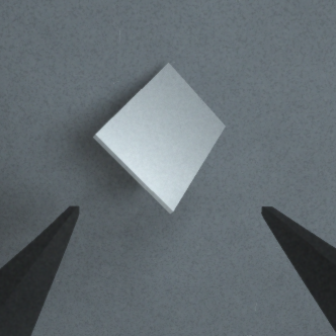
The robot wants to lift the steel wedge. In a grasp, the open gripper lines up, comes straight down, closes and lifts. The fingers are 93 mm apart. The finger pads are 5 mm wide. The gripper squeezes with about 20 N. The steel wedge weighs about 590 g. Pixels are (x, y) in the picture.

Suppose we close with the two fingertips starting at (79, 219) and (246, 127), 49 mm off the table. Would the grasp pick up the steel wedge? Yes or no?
No
